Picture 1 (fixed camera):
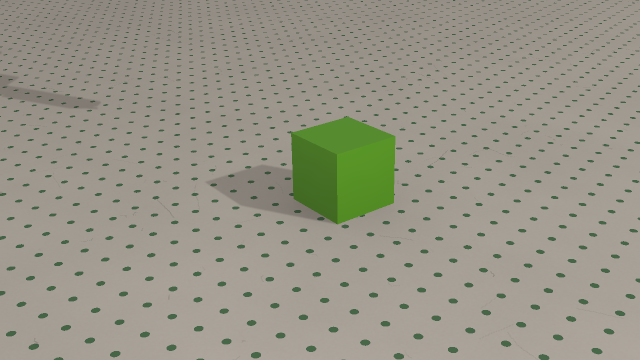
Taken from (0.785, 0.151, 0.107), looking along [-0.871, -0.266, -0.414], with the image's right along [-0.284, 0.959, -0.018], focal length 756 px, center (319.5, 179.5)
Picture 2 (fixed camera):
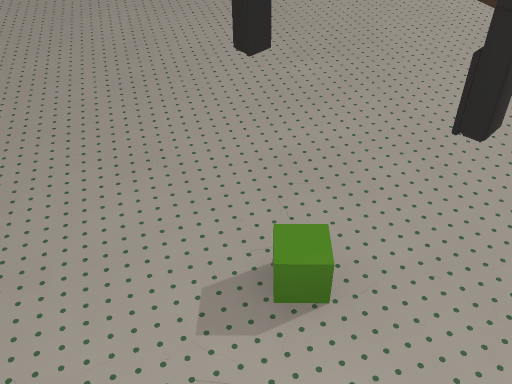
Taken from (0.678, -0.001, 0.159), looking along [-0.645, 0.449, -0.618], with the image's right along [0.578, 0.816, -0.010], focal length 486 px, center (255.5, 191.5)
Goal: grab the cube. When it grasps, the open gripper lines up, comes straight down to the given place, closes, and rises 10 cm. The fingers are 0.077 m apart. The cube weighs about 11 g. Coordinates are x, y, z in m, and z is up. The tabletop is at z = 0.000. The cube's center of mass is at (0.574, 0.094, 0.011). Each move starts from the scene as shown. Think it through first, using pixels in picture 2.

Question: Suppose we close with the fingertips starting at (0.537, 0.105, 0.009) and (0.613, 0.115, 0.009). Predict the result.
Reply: Open fingertips: (269, 210) and (408, 305)
Their height above the table: 0.009 m
Way in: clear.
The fingers overlap it by 0.014 m from their tips.
They meet a corner or a slope.
That's too steep for friction to hold.
Answer: It slips out as the fingers close.

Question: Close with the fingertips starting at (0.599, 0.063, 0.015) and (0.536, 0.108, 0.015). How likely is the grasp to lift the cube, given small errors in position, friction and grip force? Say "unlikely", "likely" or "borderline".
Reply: Open fingertips: (278, 337) and (273, 197)
Their height above the table: 0.015 m
Way in: clear.
The fingers overlap it by 0.008 m from their tips.
Width at the pads: 0.022 m
Once gripped, the pads press on it head-on.
Weight: about 11 g
Center of mass: (301, 263), 0.009 m horizontally from the middle of where it's gripped
The pads can hold that.
Answer: likely

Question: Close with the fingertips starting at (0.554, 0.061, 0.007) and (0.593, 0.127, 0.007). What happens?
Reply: Open fingertips: (208, 275) and (391, 264)
Their height above the table: 0.007 m
Way in: clear.
The fingers overlap it by 0.016 m from their tips.
Width at the pads: 0.023 m
Once gripped, the pads press on it about 5° from head-on.
Weight: about 11 g
Center of mass: (301, 263), 0.000 m horizontally from the middle of where it's gripped
The pads can hold that.
Answer: It's held firmly, and lifts cleanly.

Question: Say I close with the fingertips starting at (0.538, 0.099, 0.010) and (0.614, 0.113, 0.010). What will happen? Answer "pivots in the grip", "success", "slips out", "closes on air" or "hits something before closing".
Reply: Open fingertips: (261, 215) and (408, 307)
Their height above the table: 0.010 m
Way in: clear.
The fingers overlap it by 0.013 m from their tips.
They meet a corner or a slope.
That's too steep for friction to hold.
Answer: slips out

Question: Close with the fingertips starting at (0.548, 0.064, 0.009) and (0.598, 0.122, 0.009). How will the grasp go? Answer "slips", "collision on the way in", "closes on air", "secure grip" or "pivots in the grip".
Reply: Open fingertips: (207, 260) and (392, 273)
Their height above the table: 0.009 m
Way in: clear.
The fingers overlap it by 0.014 m from their tips.
Width at the pads: 0.023 m
Once gripped, the pads press on it head-on.
Weight: about 11 g
Center of mass: (301, 263), 0.000 m horizontally from the middle of where it's gripped
The pads can hold that.
Answer: secure grip

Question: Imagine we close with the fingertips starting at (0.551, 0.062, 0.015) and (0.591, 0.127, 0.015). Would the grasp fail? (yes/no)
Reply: Open fingertips: (204, 259) and (390, 248)
Their height above the table: 0.015 m
Way in: clear.
The fingers overlap it by 0.008 m from their tips.
Width at the pads: 0.023 m
Once gripped, the pads press on it head-on.
Weight: about 11 g
Center of mass: (301, 263), 0.002 m horizontally from the middle of where it's gripped
The pads can hold that.
Answer: no

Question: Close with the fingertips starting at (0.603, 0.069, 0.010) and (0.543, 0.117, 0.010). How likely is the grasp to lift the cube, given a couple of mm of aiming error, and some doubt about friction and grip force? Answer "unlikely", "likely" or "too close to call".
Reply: Open fingertips: (298, 345) and (296, 205)
Their height above the table: 0.010 m
Way in: clear.
The fingers overlap it by 0.013 m from their tips.
Width at the pads: 0.022 m
Once gripped, the pads press on it head-on.
Weight: about 11 g
Center of mass: (301, 263), 0.002 m horizontally from the middle of where it's gripped
The pads can hold that.
Answer: likely

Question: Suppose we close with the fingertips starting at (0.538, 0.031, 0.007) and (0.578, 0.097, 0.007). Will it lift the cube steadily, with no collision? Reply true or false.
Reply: Open fingertips: (125, 286) and (312, 274)
Their height above the table: 0.007 m
Way in: a finger hits the cube at (315, 236).
Answer: false
